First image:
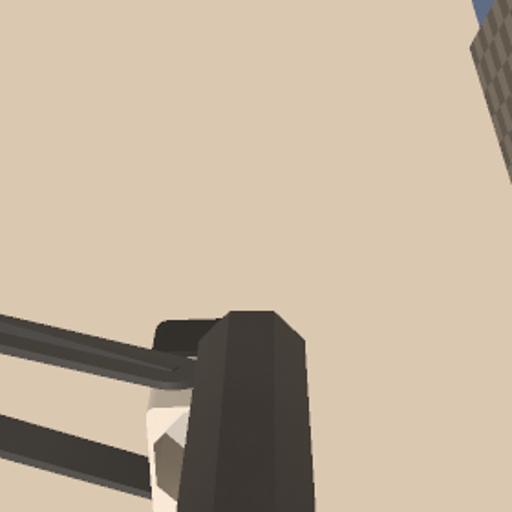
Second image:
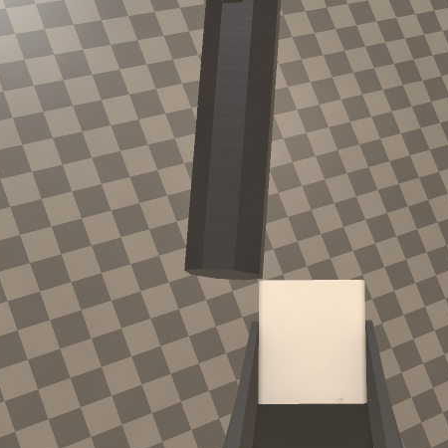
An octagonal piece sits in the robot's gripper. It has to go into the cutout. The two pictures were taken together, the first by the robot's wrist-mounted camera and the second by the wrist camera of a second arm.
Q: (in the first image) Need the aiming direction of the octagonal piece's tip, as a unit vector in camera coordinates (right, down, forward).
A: [0.04, -0.55, 0.83]
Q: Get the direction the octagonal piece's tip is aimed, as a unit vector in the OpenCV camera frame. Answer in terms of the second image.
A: [-0.06, 0.99, -0.10]
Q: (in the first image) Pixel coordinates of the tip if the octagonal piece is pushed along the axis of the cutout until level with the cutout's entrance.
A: (251, 351)
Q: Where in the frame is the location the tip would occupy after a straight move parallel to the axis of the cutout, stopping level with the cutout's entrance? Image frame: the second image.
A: (224, 293)
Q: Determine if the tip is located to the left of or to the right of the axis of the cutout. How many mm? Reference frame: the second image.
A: left, 27 mm
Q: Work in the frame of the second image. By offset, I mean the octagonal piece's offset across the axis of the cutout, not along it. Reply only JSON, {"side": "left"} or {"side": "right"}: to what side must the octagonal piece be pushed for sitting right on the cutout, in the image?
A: {"side": "right"}
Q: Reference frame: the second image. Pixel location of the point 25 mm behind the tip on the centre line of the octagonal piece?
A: (229, 197)
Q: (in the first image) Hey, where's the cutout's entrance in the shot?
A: (210, 463)
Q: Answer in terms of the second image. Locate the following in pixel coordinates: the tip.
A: (224, 274)
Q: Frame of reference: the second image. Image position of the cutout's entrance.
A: (311, 287)
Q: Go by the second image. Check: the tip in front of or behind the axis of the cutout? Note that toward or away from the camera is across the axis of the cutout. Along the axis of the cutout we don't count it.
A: behind
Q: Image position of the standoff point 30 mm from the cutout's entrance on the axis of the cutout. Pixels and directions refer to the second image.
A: (311, 190)
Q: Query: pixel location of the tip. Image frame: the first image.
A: (252, 360)
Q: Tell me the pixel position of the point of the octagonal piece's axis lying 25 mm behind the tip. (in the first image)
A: (250, 411)
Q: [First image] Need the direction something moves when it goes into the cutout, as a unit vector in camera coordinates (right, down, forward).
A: [0.01, -0.50, 0.87]
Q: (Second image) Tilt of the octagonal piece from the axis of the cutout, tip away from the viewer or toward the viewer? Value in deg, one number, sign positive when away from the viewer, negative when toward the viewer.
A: 2
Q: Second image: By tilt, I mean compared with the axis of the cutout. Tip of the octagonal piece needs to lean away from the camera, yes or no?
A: No
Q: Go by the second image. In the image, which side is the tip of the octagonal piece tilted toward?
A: Left
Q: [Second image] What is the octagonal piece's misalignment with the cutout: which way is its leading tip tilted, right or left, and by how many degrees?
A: Left, 4 degrees
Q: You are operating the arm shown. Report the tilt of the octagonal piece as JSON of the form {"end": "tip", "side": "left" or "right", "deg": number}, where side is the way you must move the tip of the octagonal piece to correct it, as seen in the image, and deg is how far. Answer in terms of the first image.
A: {"end": "tip", "side": "left", "deg": 2}
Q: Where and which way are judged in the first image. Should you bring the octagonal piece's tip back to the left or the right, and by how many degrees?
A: The left, 2°
